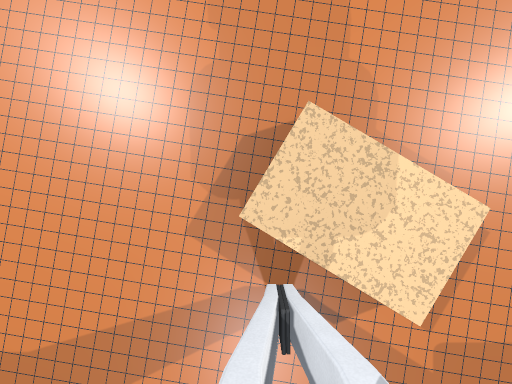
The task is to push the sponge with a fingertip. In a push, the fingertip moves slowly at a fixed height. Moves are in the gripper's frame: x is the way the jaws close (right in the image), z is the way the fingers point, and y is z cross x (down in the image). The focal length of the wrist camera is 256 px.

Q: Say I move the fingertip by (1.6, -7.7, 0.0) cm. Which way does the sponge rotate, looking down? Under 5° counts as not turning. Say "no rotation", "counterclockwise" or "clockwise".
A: clockwise
